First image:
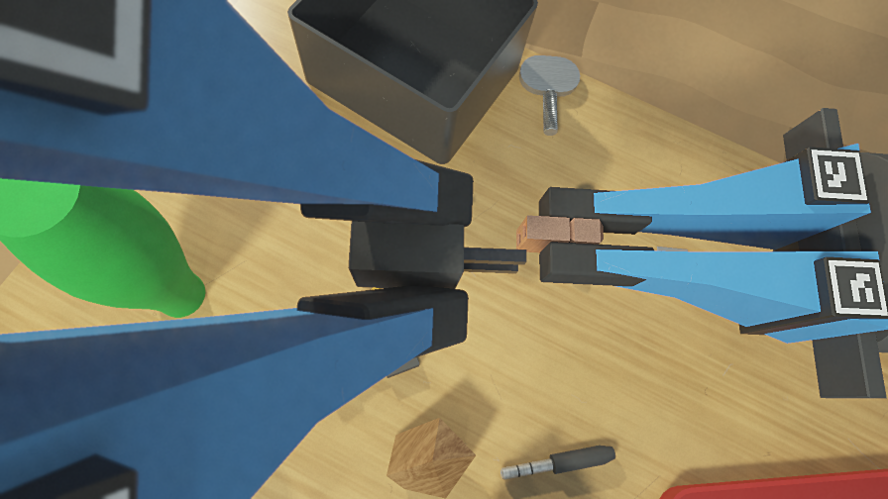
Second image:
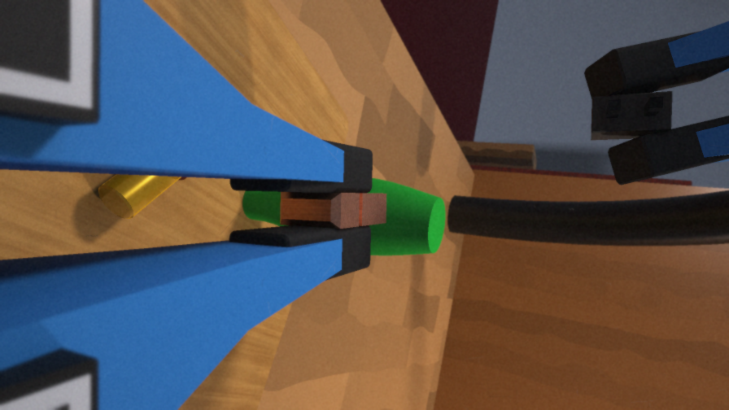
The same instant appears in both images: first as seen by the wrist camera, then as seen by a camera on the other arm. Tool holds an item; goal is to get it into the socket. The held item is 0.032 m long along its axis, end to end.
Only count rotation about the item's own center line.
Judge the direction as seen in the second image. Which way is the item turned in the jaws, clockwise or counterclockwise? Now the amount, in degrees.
Clockwise, 16°
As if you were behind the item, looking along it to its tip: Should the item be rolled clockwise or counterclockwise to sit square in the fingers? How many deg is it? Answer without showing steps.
Clockwise, 16°
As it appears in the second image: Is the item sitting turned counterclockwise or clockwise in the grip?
Clockwise
